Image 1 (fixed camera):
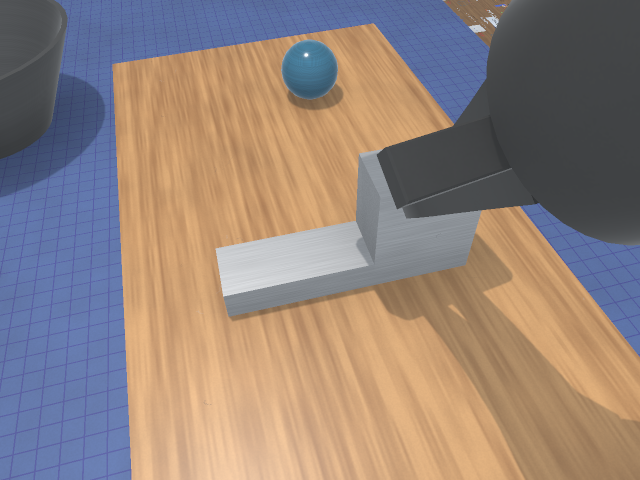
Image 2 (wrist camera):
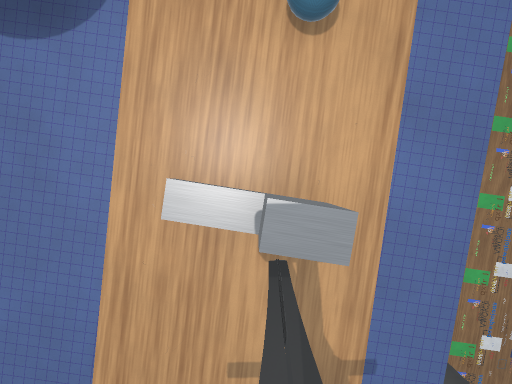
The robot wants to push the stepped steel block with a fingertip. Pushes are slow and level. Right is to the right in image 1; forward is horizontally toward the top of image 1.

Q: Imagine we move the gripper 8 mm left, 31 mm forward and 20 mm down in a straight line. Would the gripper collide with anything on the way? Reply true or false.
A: true
